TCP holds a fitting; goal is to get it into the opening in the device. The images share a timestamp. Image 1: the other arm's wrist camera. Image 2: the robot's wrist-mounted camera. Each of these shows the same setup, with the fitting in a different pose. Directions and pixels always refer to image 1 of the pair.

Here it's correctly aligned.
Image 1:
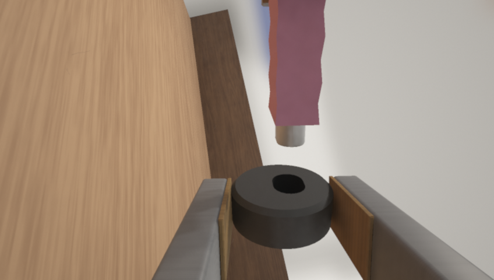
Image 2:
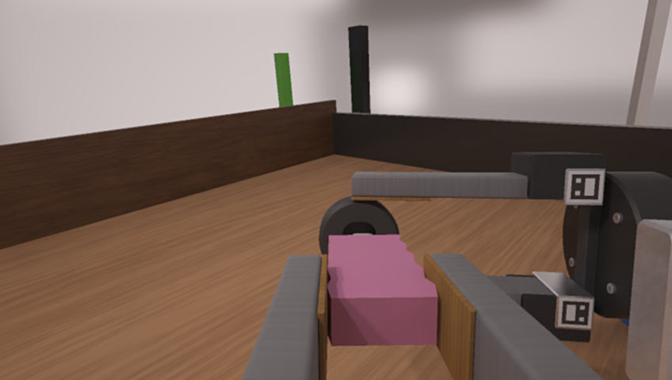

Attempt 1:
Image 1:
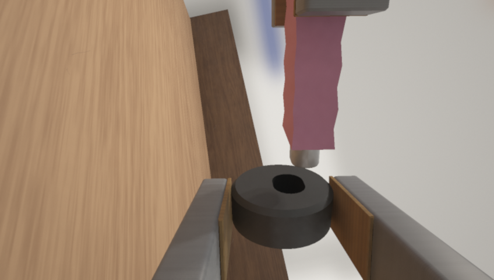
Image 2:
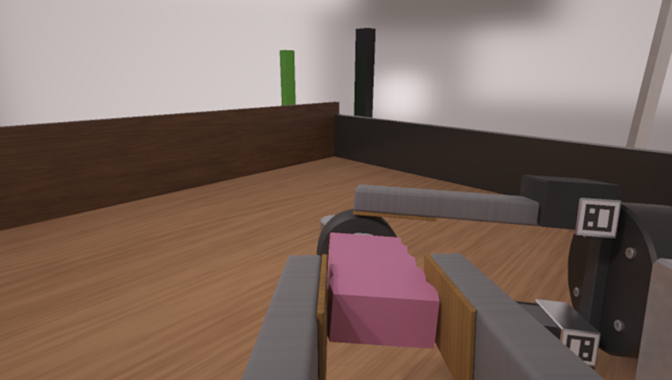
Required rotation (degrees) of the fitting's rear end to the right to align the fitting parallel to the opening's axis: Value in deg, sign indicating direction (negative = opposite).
0

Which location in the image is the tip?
(303, 160)

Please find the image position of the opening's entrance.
(288, 183)

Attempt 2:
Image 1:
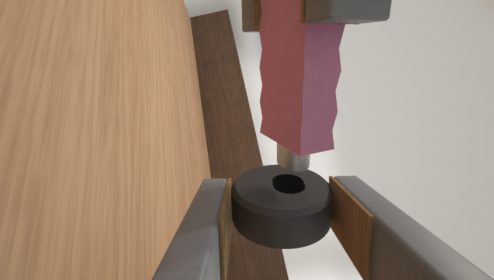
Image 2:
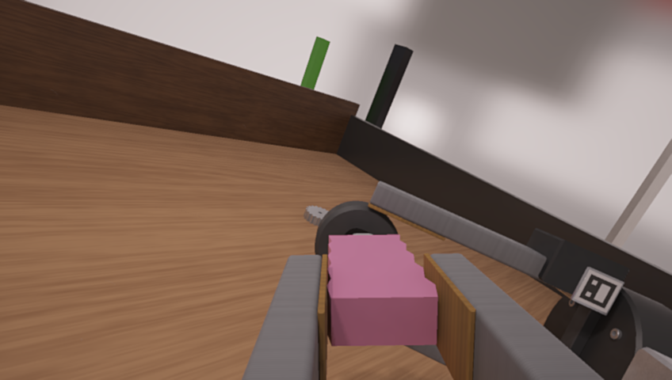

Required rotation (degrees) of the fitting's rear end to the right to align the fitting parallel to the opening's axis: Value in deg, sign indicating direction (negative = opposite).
0

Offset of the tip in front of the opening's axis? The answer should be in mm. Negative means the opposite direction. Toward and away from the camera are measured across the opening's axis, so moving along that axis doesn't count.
-1

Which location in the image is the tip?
(292, 164)

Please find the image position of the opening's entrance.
(288, 183)
